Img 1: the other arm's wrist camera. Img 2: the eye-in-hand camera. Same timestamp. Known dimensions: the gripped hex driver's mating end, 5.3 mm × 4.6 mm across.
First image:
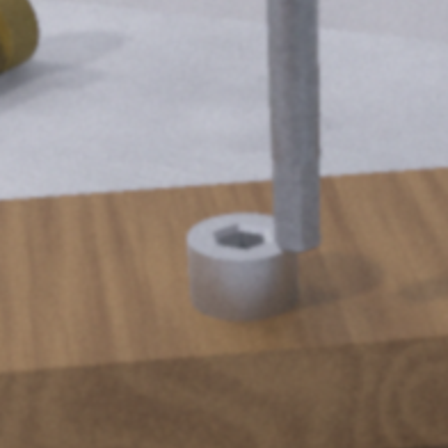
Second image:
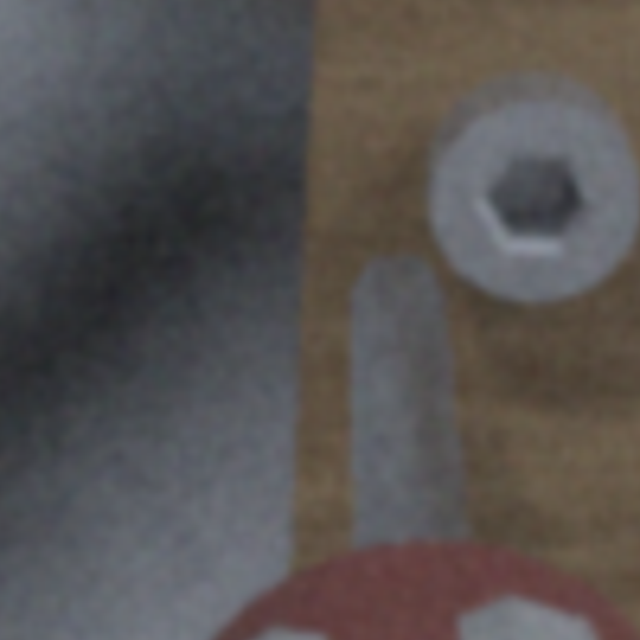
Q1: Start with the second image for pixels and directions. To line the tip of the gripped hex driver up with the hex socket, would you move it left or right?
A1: Right

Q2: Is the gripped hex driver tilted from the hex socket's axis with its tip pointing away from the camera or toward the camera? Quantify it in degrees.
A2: 0 deg

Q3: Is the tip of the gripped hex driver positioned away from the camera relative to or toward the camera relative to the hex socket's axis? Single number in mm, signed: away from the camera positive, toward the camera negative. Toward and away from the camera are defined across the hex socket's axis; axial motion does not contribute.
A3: 3.8

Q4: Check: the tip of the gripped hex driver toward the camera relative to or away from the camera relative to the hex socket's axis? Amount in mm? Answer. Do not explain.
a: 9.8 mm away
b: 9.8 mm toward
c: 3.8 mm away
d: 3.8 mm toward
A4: c

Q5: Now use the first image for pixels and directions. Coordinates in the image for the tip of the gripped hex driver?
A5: (297, 244)

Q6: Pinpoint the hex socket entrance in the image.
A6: (242, 236)

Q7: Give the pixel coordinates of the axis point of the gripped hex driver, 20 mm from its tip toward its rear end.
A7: (293, 63)

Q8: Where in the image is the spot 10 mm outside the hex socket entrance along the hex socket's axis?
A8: (239, 150)

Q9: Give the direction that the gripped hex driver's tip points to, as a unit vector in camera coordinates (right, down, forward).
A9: [0.01, 0.81, 0.59]

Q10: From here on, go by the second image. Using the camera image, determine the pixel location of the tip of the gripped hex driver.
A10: (397, 291)

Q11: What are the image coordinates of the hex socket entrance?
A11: (536, 202)

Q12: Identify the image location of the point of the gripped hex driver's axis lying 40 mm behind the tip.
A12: (414, 570)

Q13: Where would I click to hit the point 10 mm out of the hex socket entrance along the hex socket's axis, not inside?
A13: (546, 254)

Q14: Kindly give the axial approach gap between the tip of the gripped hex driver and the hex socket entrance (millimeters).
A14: 2.1 mm

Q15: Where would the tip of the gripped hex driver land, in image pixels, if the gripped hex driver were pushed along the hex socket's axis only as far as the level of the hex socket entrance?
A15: (396, 279)

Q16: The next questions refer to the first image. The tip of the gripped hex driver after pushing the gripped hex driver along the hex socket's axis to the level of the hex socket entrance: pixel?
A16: (297, 262)

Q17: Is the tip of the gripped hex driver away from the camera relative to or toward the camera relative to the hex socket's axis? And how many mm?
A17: Toward, 7.3 mm

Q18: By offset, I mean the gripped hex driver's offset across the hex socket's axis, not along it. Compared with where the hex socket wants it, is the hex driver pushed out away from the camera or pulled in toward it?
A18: Pulled in
